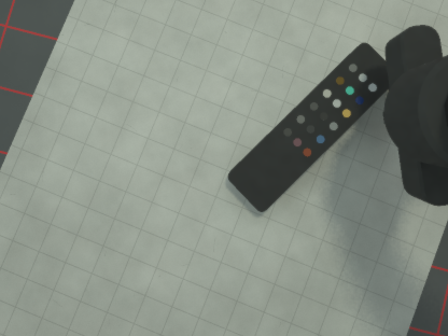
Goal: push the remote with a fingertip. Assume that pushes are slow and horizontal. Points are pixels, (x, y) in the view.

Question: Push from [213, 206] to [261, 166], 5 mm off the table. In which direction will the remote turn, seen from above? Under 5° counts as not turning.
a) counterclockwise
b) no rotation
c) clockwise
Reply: b
